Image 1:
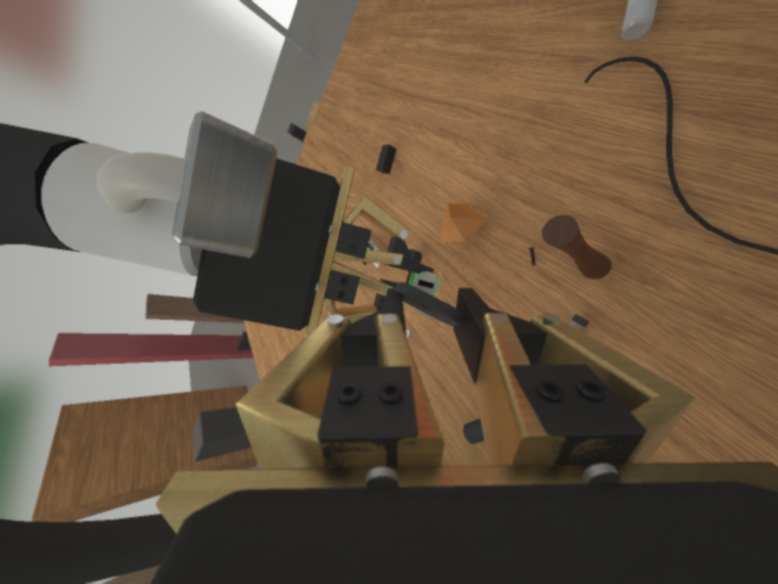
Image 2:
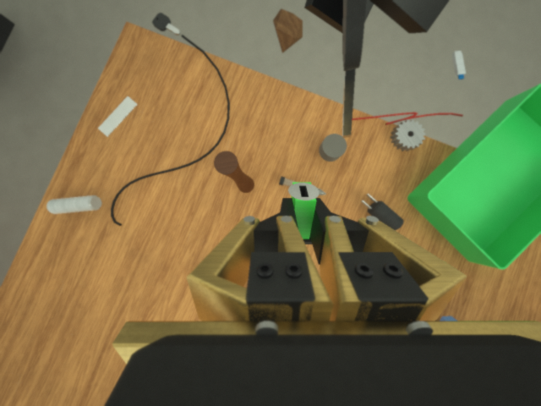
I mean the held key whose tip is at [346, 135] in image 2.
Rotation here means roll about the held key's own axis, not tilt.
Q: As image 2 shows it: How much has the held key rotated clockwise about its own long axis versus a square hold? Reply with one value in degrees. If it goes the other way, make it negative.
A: 29
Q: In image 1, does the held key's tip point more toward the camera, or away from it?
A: Away
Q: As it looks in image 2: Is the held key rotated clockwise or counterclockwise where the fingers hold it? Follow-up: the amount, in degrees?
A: Clockwise, 29°
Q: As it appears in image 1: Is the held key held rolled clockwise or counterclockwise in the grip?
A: Clockwise
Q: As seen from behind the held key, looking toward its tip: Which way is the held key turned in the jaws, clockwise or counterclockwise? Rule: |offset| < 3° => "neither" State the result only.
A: Clockwise
